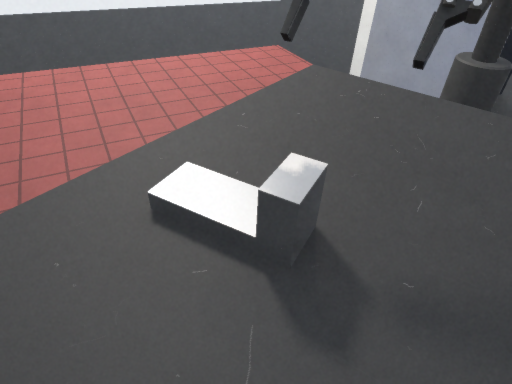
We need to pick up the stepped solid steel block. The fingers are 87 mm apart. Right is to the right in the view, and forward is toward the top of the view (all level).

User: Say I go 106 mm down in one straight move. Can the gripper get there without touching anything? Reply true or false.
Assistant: true
